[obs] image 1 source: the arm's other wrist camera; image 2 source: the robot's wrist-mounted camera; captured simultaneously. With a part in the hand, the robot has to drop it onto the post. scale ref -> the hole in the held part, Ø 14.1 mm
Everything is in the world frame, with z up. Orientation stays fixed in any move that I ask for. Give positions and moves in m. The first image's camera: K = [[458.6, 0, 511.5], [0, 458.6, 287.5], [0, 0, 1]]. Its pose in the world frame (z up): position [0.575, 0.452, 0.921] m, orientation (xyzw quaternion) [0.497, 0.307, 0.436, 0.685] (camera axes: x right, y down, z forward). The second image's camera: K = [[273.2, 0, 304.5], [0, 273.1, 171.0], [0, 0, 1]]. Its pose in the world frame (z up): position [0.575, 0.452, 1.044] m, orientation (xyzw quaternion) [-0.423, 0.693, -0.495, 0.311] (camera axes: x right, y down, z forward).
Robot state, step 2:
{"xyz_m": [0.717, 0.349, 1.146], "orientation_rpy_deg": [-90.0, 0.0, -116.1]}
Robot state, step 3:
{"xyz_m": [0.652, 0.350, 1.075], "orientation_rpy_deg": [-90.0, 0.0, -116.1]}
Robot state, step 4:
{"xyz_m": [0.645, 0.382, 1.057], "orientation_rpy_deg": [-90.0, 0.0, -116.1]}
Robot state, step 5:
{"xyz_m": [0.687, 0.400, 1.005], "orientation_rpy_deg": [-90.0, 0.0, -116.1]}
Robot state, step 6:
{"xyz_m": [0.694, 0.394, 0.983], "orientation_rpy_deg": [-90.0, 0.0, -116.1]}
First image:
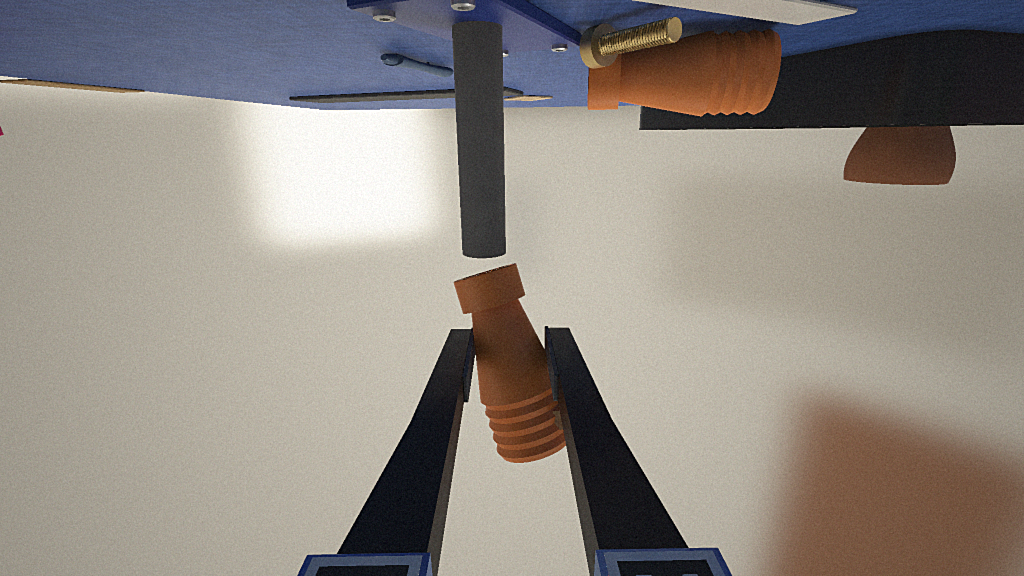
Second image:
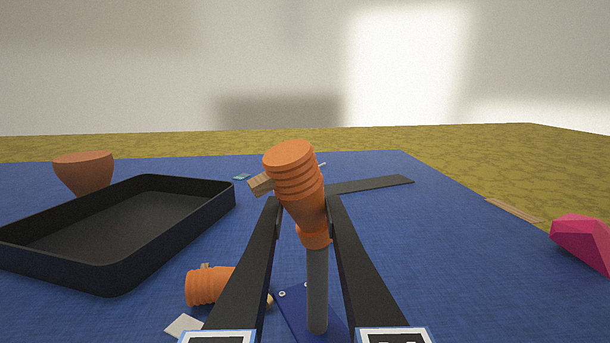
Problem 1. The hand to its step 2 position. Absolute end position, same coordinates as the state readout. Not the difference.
[0.717, 0.349, 1.146]
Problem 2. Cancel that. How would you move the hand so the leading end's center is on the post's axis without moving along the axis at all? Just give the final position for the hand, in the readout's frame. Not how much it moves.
[0.694, 0.394, 0.983]
